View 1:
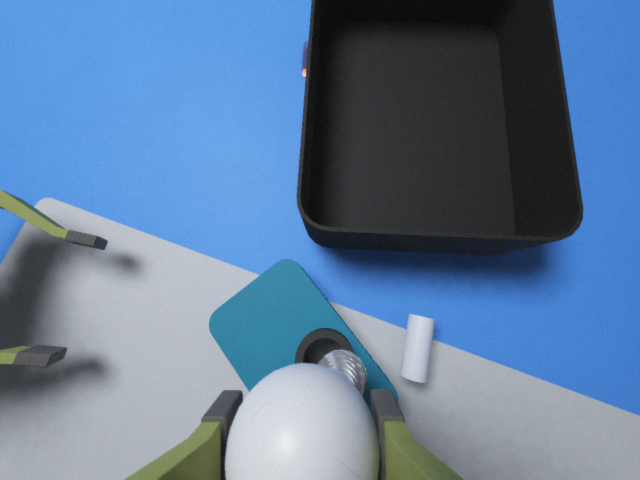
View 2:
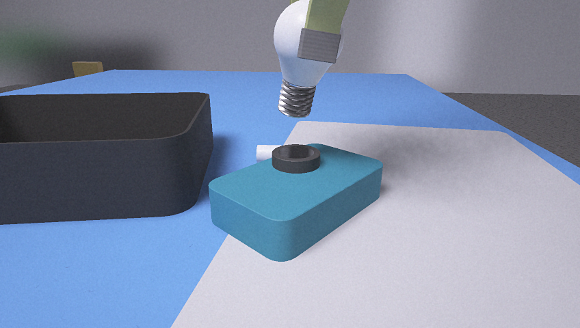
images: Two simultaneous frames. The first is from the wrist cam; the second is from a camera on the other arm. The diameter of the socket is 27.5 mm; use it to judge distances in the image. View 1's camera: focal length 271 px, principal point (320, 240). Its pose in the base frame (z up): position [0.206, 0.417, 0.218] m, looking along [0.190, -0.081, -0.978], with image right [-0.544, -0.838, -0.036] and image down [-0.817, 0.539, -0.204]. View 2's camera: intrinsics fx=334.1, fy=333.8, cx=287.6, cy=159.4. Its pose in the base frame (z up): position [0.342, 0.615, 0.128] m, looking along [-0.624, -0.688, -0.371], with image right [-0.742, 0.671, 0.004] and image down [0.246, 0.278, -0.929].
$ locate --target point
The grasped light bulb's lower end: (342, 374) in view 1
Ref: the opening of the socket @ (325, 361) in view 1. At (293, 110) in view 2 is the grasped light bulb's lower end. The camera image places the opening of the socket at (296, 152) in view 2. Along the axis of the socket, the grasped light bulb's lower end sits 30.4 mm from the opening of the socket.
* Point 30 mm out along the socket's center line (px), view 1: (323, 374)
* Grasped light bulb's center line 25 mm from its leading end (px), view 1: (329, 398)
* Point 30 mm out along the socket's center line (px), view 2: (296, 113)
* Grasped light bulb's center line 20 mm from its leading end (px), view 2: (298, 86)
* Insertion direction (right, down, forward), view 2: [0.00, 0.93, 0.37]
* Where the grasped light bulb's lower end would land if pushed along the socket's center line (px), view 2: (293, 147)
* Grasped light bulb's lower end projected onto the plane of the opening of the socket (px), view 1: (340, 360)
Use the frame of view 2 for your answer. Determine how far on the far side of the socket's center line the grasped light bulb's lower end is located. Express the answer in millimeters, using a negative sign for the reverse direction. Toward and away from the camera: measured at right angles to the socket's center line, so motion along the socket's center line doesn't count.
9.4
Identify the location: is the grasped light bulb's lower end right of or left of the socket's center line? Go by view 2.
Left
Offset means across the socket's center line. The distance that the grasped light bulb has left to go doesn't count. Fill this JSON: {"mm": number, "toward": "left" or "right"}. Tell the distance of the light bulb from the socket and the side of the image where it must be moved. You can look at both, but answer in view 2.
{"mm": 2.2, "toward": "right"}
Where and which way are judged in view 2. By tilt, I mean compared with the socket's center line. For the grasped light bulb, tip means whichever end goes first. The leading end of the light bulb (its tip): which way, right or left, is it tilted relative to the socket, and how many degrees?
Left, 10.0°
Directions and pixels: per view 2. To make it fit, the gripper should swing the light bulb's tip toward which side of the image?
Right
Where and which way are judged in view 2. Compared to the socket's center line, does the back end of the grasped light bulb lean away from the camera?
No
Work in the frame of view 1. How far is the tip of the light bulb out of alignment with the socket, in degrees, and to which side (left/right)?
15.8 degrees, right
